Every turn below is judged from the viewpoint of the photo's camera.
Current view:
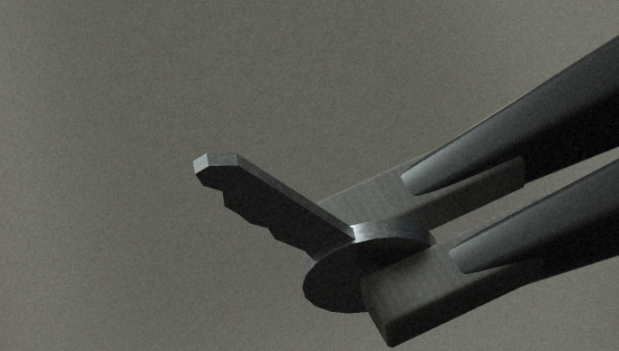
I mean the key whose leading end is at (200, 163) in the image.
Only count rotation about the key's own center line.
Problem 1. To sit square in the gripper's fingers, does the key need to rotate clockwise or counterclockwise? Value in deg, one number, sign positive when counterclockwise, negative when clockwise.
13
